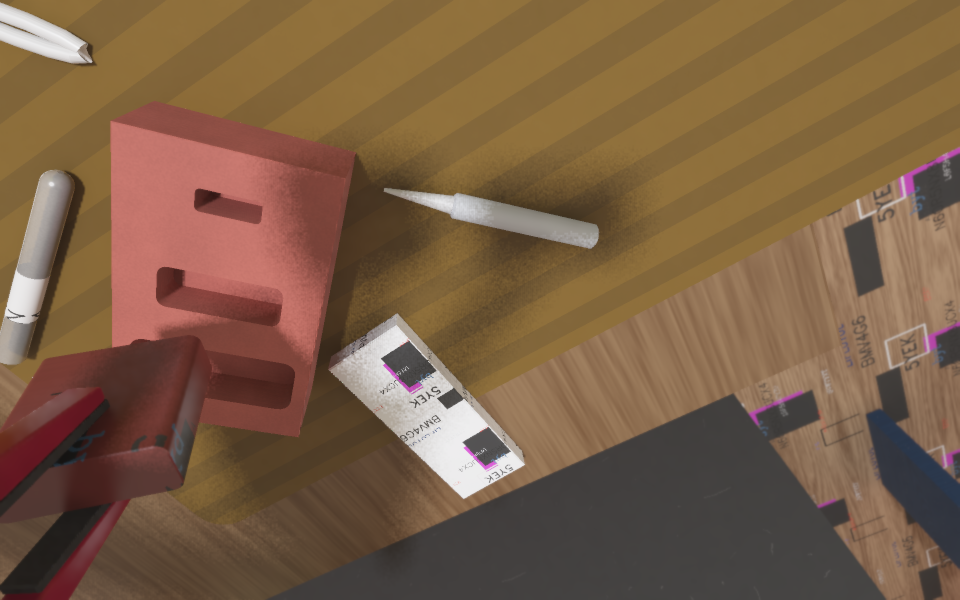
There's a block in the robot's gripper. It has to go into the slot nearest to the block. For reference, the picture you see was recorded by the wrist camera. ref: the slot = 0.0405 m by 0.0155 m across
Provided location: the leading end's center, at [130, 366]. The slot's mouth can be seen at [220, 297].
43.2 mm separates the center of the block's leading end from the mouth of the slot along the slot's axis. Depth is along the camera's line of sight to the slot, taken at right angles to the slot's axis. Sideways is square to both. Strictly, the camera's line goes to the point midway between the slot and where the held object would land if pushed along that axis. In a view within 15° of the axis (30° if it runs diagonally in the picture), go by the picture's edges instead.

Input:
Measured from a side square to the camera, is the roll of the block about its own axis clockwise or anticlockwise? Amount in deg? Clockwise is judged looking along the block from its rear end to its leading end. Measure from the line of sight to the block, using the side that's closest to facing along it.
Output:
36 deg anticlockwise

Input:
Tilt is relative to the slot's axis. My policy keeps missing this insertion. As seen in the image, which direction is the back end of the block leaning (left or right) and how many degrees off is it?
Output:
Right, 9 degrees

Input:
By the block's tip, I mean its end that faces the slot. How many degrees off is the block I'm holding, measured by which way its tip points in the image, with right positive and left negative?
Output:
-9°

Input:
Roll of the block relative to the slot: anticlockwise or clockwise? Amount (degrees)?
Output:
20 deg anticlockwise

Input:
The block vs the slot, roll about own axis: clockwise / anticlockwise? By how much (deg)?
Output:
20 deg anticlockwise

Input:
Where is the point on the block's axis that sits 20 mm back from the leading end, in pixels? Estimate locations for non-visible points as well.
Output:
[107, 419]

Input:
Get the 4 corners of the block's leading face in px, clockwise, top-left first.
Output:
[37, 359], [198, 332], [215, 373], [63, 399]

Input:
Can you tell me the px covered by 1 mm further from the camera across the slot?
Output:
2.5

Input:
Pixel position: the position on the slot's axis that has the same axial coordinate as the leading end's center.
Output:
[171, 373]

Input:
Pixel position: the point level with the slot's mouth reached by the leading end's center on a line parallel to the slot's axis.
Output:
[187, 291]

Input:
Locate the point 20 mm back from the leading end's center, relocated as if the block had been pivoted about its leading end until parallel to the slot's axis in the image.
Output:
[93, 415]
